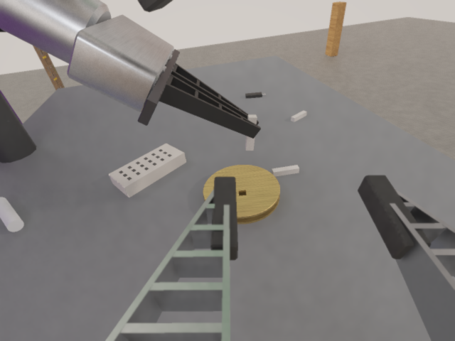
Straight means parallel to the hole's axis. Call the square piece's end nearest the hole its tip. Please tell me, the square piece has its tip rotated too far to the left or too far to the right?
Too far to the left.

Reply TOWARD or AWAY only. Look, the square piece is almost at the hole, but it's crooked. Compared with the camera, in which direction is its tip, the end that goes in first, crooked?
TOWARD

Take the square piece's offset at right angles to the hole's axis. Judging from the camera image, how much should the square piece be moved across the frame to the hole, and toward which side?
9.2 mm toward the left
